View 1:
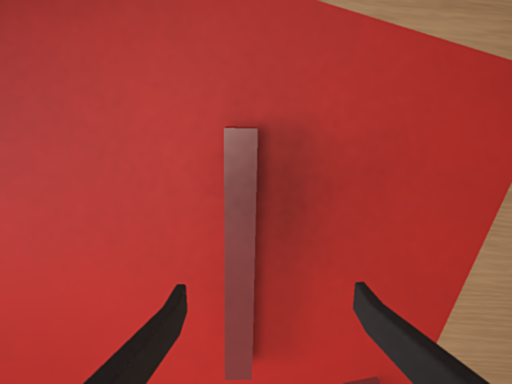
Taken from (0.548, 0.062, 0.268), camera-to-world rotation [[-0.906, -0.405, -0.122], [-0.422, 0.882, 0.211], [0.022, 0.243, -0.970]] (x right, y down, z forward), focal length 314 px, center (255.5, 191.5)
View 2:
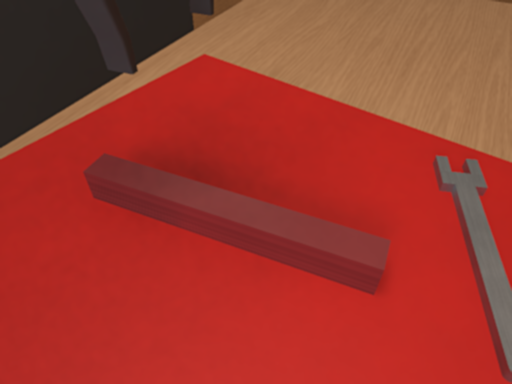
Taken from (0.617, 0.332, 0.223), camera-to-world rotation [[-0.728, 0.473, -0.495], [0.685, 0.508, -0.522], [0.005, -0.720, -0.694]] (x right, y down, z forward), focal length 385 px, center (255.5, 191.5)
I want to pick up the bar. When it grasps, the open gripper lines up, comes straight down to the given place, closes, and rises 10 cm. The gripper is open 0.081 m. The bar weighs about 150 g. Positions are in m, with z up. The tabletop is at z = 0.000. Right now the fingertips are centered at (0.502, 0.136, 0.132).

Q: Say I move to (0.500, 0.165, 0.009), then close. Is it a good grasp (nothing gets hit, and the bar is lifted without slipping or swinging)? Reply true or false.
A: true
